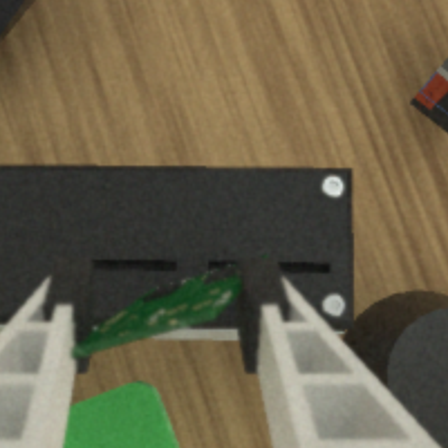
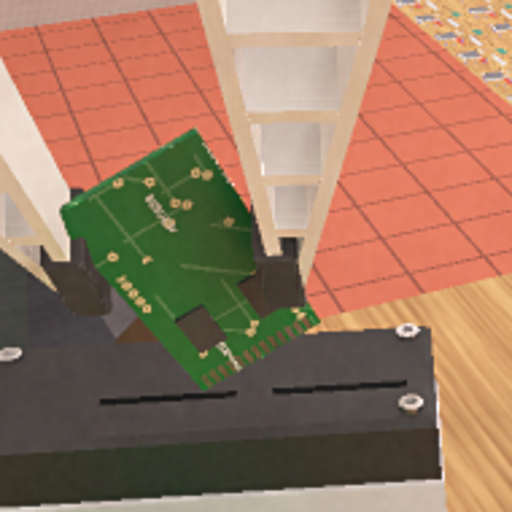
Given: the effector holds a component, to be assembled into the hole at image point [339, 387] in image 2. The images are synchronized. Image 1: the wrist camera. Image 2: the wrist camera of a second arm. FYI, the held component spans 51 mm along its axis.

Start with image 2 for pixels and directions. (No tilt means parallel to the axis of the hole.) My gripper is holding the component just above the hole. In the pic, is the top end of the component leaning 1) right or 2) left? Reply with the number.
2
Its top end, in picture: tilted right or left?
left
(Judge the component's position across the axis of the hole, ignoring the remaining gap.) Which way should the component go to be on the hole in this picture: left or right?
right
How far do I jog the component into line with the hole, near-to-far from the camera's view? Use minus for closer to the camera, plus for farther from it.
+2 mm
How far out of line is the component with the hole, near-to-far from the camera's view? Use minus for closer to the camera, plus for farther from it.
-2 mm
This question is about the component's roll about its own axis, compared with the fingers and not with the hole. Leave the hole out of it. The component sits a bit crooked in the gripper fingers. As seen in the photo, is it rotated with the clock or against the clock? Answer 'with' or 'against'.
against
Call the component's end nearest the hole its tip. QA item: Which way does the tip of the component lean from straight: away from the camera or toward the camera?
The tip leans 17° away from the camera.
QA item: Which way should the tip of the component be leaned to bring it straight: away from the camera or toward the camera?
The tip should be leaned 17° toward the camera.
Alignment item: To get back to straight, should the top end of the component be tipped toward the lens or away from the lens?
The top end should be tipped 17° away from the lens.
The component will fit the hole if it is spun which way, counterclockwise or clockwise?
clockwise
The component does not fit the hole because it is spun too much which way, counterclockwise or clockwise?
counterclockwise
